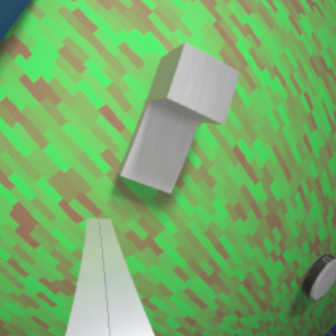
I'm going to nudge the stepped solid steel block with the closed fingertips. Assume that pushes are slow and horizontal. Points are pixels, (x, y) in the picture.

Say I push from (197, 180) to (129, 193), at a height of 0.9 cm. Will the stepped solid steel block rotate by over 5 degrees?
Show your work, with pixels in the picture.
In the picture, it goes mostly left.
The center of mass is at (181, 105). Projected to the push's height, it's at (175, 105).
The push's line passes below the center of mass.
Pushing left, below the center of mass, turns it clockwise.
Answer: Yes.
